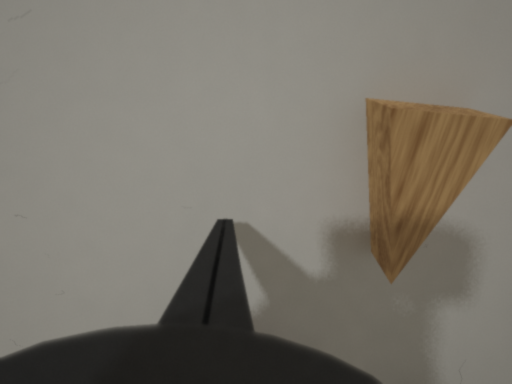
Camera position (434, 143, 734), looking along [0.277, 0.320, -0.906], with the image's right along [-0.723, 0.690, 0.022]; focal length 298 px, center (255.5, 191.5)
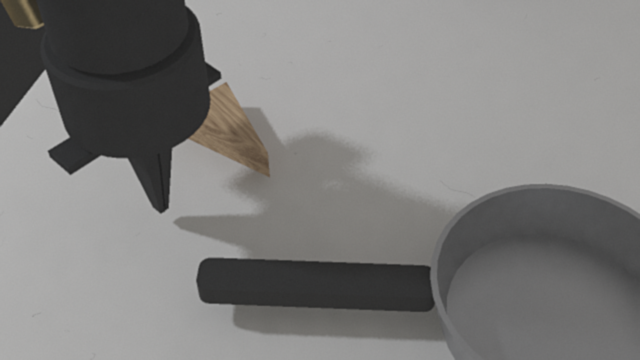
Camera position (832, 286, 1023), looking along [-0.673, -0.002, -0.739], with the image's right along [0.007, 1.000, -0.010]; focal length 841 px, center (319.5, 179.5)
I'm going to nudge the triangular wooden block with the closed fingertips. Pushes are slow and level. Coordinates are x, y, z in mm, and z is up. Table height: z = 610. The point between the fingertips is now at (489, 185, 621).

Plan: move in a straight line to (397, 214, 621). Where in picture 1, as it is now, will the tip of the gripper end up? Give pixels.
(447, 127)

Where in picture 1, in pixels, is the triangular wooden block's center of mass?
(413, 170)

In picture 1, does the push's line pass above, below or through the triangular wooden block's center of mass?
Above it

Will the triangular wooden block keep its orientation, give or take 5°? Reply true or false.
false
